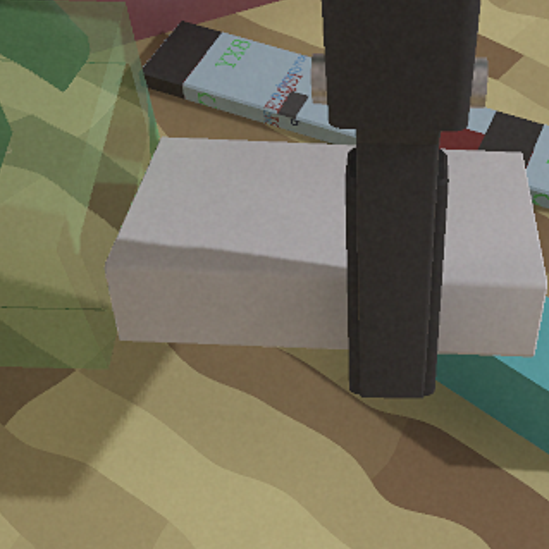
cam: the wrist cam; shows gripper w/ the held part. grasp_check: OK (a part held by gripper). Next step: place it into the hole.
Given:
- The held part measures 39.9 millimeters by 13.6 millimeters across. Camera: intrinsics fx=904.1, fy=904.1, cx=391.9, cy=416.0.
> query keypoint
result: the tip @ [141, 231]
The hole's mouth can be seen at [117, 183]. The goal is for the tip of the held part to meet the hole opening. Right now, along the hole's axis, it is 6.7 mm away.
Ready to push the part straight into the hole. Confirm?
Not yet. Twist the part 16 degrees anticlockwise, as seen from its back end. Move the part 7.6 mm toward the top of the picture and 10.5 mm further from the camera. Then slide it straight in.
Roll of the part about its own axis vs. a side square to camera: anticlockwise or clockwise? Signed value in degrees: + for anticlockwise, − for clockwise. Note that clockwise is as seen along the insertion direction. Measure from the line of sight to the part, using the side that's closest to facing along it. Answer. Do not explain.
32
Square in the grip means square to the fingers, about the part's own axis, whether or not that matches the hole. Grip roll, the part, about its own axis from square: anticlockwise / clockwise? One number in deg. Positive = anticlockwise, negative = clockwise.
0
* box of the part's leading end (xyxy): [102, 134, 171, 343]
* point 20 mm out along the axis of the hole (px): [235, 186]
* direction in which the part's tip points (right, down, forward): [-1.00, -0.04, -0.02]
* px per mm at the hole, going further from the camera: 1.8
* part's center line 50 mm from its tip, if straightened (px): [456, 240]
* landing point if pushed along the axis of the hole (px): [99, 230]
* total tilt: 1 degree
